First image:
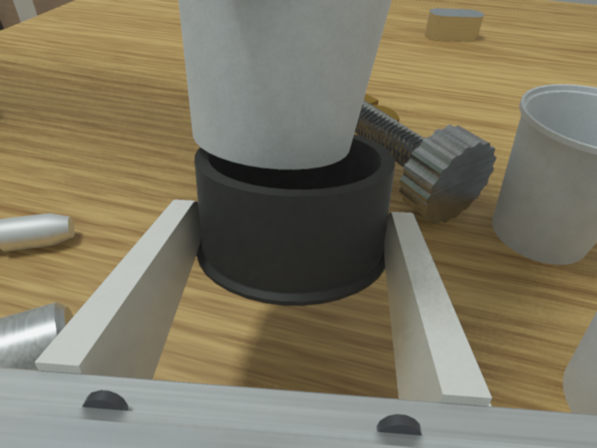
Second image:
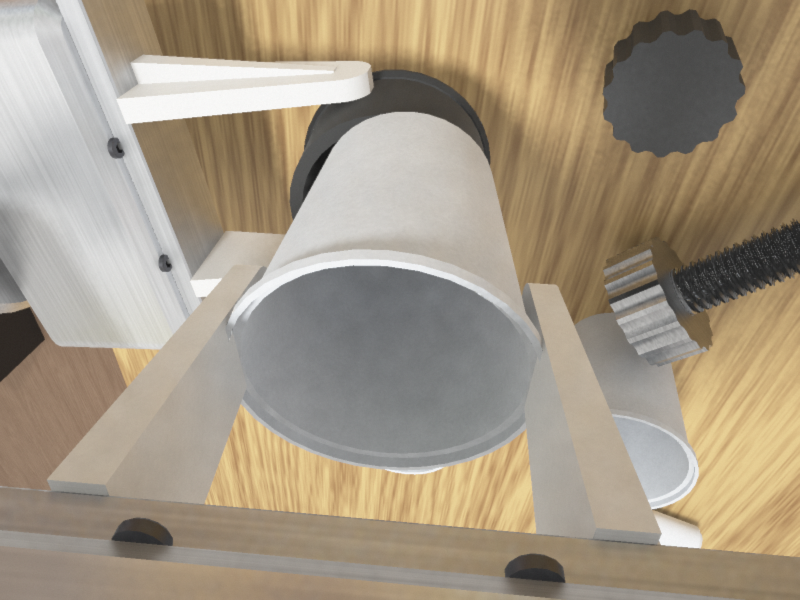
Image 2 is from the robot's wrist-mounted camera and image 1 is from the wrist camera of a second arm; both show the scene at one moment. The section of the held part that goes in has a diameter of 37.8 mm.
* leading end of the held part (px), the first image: [272, 137]
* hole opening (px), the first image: [294, 154]
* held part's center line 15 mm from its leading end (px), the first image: [277, 74]
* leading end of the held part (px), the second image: [407, 191]
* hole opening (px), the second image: [388, 211]
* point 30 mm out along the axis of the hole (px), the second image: [374, 290]
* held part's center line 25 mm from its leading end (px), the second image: [398, 263]
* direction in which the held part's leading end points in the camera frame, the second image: [0.09, -0.68, 0.73]
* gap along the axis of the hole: 2.1 mm
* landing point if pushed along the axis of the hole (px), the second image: [408, 186]
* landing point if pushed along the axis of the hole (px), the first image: [272, 145]
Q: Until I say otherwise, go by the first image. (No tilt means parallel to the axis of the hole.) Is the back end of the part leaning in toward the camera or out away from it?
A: toward
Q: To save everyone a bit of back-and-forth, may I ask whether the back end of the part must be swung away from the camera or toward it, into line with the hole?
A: Away
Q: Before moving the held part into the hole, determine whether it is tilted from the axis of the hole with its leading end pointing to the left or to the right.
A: left
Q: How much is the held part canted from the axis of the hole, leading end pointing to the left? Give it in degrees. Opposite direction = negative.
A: 5
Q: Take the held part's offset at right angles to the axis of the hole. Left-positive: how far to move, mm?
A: -5.4 mm
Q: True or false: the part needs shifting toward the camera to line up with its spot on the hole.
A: True
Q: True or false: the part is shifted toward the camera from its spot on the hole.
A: False
